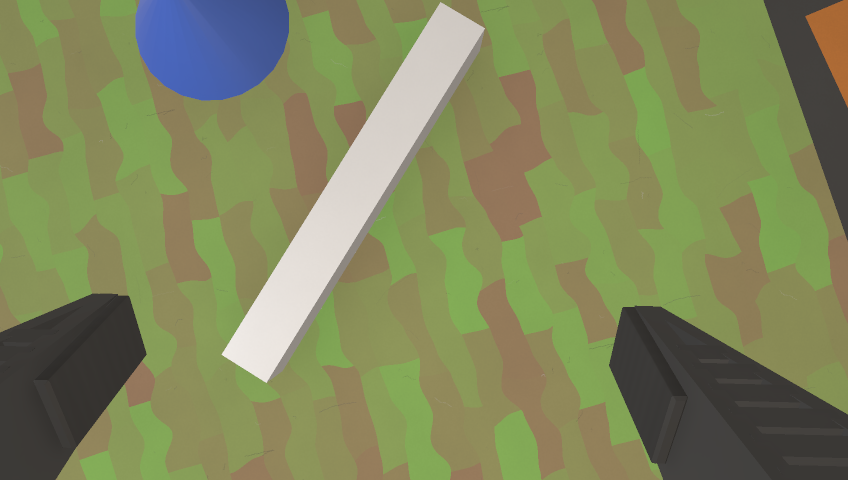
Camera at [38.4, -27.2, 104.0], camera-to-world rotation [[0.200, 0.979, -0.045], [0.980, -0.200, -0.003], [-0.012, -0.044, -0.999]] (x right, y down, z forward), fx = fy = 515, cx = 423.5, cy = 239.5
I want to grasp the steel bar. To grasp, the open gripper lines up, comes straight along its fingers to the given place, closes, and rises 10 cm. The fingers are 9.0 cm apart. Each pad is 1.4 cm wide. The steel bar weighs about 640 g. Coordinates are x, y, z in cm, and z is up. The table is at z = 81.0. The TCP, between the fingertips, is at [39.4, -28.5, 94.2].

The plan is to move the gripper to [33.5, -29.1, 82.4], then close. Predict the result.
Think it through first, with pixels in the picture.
Open fingertips: [256, 156] and [469, 160]
Their height above the table: 1.4 cm
Way in: clear.
The fingers overlap it by 1.4 cm from their tips.
Width at the pads: 3.3 cm
Once gripped, the pads press on it about 30° from head-on.
Weight: about 640 g
Center of mass: [358, 193]
That's more twist than the pads can resist.
Answer: It swings in the fingers, since they grip too far from its center of mass.

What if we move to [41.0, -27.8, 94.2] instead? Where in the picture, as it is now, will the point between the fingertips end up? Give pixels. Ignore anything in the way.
[425, 406]

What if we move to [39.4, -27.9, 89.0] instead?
[415, 301]

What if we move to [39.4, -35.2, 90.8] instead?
[134, 365]

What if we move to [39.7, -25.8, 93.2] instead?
[507, 311]
